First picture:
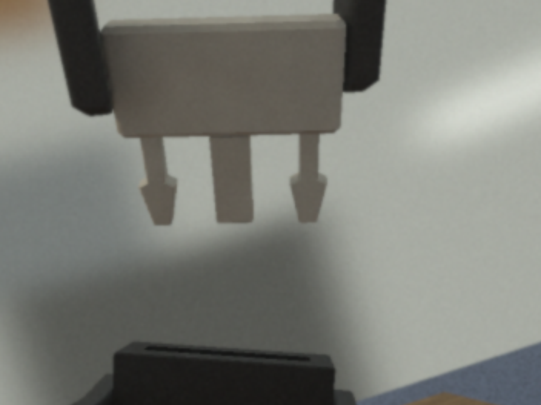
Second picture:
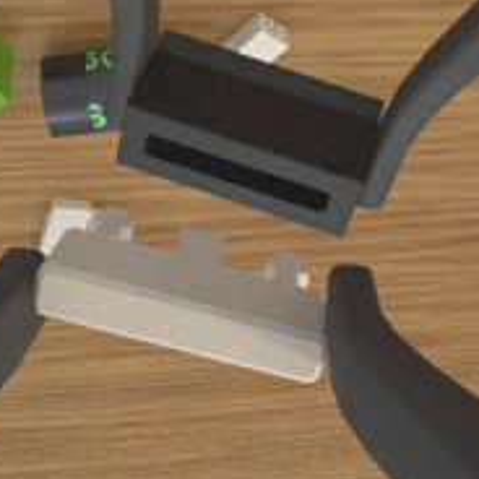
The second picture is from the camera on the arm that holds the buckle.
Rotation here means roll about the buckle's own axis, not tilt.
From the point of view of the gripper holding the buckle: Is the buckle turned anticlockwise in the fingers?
No
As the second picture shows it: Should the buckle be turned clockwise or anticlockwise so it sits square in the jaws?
Anticlockwise
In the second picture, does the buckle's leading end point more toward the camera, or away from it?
Away
